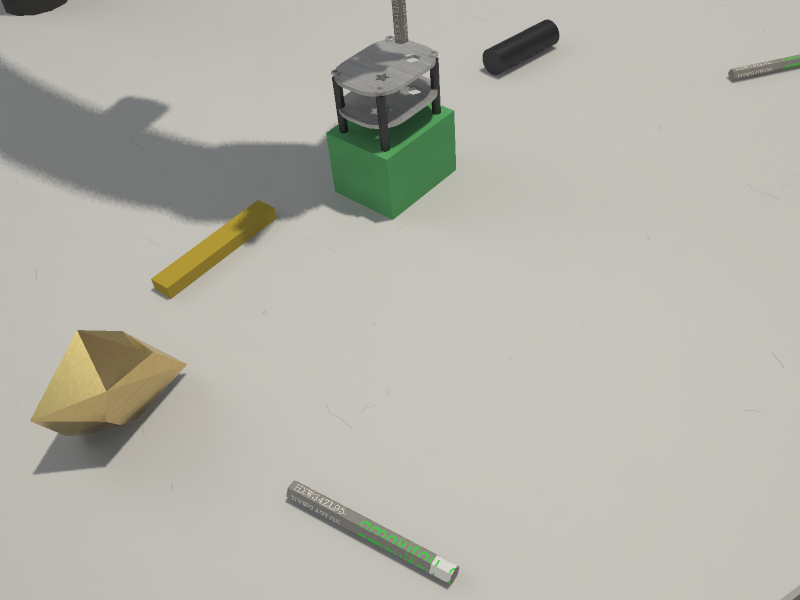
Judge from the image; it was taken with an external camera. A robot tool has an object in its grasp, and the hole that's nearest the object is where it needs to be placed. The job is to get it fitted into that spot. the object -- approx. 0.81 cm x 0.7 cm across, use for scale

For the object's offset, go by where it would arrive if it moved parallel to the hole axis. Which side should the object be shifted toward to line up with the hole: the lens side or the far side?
the lens side

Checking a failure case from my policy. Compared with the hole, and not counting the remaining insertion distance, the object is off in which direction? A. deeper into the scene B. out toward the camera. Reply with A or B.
A

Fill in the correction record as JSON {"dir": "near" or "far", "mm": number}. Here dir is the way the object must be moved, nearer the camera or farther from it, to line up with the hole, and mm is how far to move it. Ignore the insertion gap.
{"dir": "near", "mm": 2.7}

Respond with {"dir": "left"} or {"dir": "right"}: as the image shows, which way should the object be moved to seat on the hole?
{"dir": "right"}

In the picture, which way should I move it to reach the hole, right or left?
right
